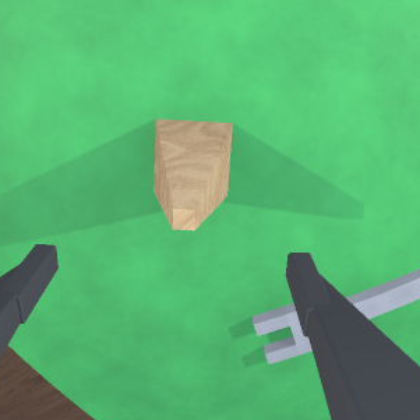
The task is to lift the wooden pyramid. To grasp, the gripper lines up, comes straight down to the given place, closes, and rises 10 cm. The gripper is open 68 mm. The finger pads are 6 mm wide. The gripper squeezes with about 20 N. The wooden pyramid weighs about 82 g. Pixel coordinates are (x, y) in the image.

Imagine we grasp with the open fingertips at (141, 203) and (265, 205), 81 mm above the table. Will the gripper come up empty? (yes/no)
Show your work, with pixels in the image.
Way in: clear.
The fingers overlap it by 33 mm from their tips.
Width at the pads: 23 mm
Once gripped, the pads press on it about 10° from head-on.
Weight: about 82 g
Center of mass: (190, 172), 5 mm horizontally from the middle of where it's gripped
The pads can hold that.
Answer: no
